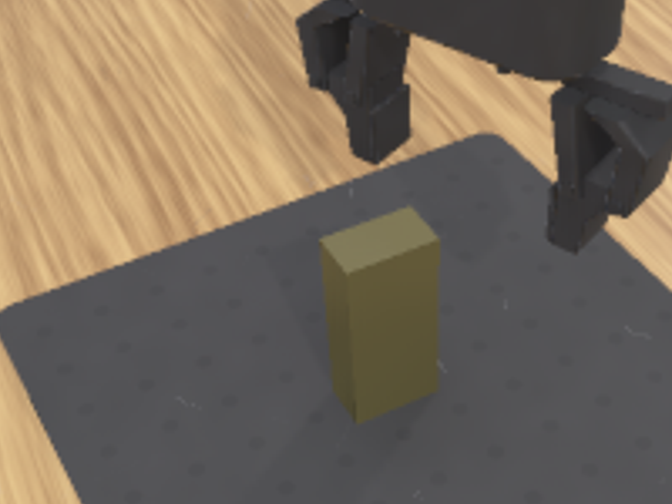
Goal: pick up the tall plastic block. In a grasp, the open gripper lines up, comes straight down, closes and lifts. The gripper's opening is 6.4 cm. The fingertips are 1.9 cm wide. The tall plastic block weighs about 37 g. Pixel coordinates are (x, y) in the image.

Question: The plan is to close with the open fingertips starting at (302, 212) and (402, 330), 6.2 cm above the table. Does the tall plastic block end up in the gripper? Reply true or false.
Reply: true
